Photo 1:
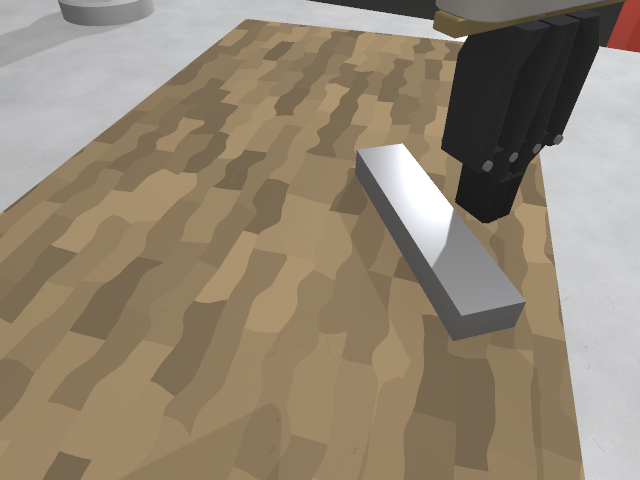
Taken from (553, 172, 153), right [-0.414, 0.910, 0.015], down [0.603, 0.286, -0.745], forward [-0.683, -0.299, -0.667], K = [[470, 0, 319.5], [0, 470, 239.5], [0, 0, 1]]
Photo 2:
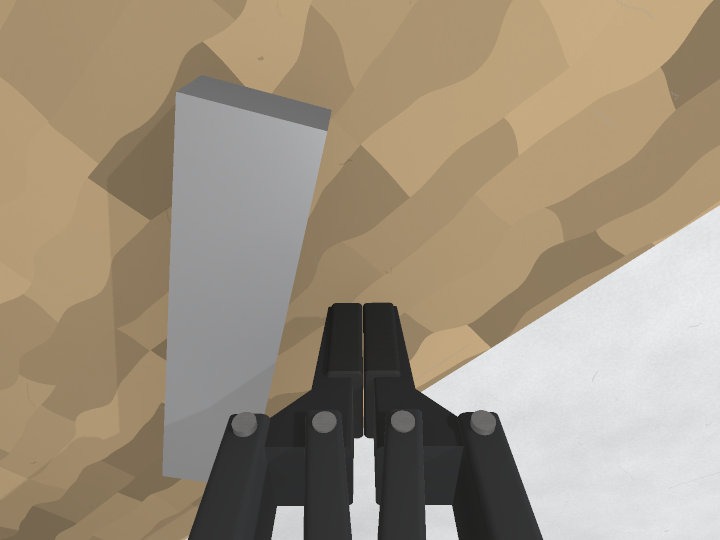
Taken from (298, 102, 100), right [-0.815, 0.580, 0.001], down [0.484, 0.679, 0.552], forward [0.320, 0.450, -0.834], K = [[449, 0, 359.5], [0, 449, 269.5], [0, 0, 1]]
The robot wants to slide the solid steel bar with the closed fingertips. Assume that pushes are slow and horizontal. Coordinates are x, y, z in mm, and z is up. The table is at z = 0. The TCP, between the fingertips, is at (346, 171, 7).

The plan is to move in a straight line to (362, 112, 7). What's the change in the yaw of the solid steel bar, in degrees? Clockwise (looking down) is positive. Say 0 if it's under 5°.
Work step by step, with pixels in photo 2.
The push goes from (362, 335) to (154, 209).
In photo 2, it goes mostly left.
The center of mass is at (230, 329).
The push's line passes above the center of mass.
Pushing left, above the center of mass, turns it counterclockwise.
Answer: -35
